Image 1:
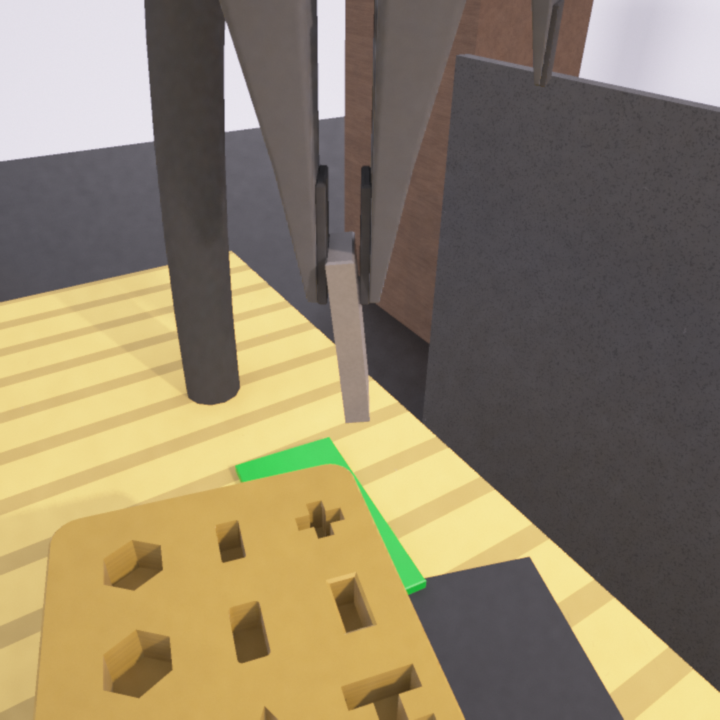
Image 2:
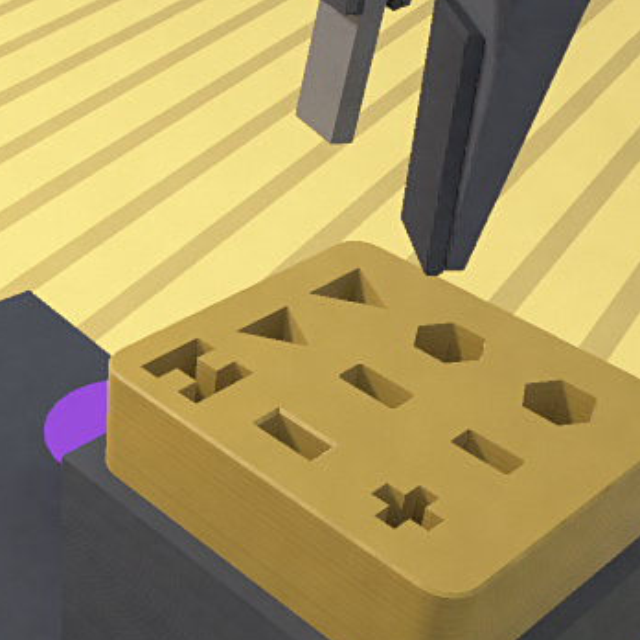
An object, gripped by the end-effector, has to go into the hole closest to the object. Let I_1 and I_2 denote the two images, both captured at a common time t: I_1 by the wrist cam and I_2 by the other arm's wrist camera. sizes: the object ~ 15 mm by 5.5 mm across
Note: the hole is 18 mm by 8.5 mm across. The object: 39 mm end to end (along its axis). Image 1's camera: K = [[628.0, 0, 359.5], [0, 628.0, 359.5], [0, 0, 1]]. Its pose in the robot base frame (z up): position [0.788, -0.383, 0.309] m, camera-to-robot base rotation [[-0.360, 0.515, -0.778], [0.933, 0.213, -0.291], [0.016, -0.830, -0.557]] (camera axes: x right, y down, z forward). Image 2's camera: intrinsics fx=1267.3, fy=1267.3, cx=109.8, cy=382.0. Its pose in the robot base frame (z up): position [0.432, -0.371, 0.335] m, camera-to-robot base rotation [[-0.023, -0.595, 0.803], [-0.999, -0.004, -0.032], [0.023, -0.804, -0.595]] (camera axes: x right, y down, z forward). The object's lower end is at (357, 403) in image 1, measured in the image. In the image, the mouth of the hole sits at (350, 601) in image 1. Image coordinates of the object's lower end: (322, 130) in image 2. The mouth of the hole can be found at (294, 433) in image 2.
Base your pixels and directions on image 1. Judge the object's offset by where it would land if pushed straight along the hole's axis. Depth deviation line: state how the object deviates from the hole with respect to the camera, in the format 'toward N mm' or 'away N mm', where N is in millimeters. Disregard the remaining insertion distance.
toward 3.7 mm
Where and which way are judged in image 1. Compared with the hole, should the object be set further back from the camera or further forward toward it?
Further back
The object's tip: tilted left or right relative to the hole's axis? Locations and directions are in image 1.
right
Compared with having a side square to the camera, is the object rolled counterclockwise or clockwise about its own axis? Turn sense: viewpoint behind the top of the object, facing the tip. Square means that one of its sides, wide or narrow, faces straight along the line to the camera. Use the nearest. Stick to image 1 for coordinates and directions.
clockwise
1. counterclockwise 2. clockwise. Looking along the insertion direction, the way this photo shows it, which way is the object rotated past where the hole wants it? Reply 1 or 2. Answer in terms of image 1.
2
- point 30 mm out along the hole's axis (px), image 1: (351, 536)
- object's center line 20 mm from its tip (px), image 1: (349, 329)
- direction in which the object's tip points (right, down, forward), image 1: [0.08, 0.83, 0.55]
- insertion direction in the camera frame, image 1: [-0.02, 0.83, 0.56]
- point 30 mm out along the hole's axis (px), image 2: (308, 333)
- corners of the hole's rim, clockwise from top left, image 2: (256, 422), (279, 409), (333, 444), (310, 458)
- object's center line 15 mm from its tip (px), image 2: (338, 62)
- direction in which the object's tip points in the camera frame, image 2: [-0.12, 0.82, 0.56]
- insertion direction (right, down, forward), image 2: [-0.02, 0.80, 0.59]
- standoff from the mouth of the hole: 80.4 mm
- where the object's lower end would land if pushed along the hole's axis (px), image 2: (283, 425)
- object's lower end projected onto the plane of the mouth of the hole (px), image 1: (354, 612)
